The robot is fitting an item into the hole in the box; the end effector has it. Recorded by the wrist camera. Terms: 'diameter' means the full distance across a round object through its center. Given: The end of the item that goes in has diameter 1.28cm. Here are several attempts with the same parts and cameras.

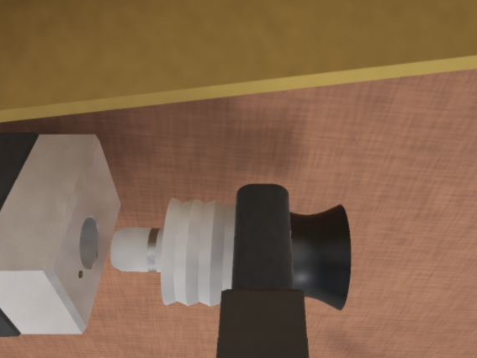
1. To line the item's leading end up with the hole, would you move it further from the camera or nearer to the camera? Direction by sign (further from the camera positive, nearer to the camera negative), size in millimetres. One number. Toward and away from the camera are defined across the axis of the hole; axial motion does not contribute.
-5.1
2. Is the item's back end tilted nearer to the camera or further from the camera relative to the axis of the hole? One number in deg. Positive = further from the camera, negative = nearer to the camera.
+3
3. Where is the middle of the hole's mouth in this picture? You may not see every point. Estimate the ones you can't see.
[90, 242]
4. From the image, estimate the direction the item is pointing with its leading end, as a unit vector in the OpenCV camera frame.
[-1.00, -0.04, -0.05]

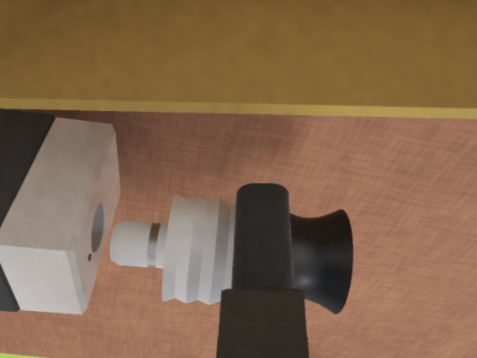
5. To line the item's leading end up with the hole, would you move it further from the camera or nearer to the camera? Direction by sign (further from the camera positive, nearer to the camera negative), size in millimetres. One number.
+2.4
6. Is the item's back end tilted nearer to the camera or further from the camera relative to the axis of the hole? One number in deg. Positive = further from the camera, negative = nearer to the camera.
-1
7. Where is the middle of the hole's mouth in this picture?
[98, 227]
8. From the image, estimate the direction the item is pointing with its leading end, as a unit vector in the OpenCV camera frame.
[-0.99, -0.10, -0.11]

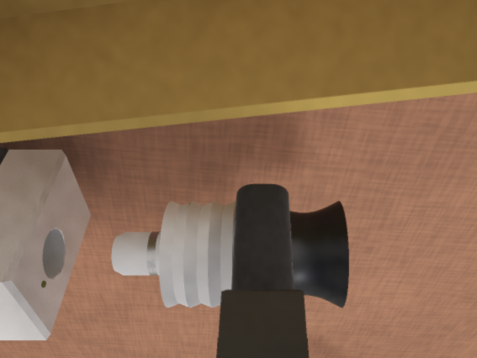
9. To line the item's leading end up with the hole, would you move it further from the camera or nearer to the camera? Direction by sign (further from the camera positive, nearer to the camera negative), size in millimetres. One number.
0.0
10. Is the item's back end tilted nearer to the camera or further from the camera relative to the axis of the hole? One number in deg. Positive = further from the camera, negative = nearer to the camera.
0
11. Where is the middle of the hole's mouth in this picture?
[54, 253]
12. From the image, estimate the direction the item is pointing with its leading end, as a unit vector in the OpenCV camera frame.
[-1.00, 0.00, 0.00]

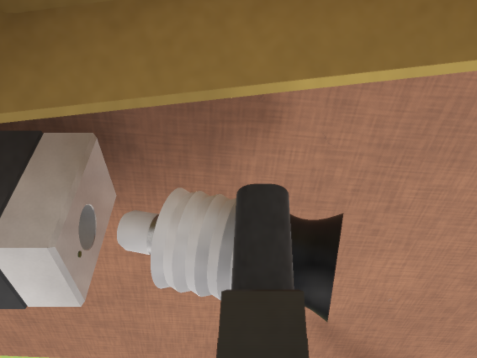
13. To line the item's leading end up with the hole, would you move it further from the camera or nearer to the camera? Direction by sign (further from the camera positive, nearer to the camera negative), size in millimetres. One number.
+3.6
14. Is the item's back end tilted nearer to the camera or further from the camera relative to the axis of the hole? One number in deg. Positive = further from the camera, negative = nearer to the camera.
-9
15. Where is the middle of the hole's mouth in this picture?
[88, 227]
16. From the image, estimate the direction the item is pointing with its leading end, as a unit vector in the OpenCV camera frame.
[-0.97, -0.14, 0.18]

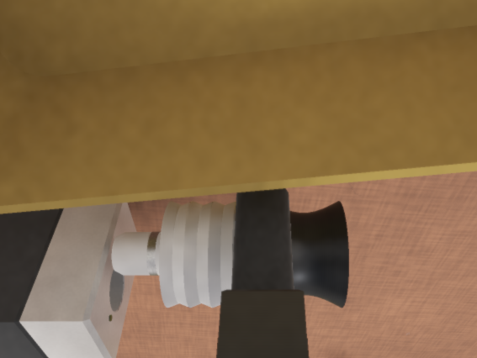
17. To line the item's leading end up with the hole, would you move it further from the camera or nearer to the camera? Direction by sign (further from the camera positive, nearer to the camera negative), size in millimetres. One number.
+12.5
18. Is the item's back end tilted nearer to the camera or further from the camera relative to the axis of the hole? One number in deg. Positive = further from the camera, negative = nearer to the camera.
0
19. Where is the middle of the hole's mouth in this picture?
[117, 287]
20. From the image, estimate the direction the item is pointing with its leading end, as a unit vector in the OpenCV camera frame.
[-1.00, 0.00, 0.00]

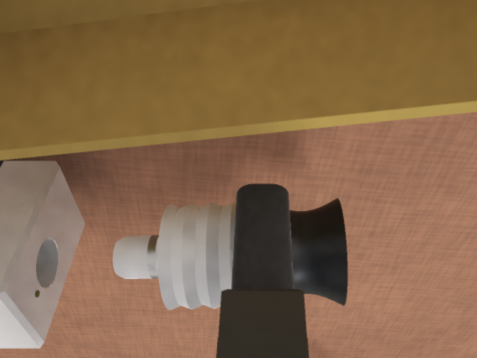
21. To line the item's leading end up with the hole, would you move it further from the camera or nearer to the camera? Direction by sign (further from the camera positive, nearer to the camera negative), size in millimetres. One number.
+1.7
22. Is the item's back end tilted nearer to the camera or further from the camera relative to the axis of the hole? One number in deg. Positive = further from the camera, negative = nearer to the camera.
-2
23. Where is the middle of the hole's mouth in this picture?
[48, 263]
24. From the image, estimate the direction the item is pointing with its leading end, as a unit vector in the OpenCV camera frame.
[-1.00, 0.04, 0.04]
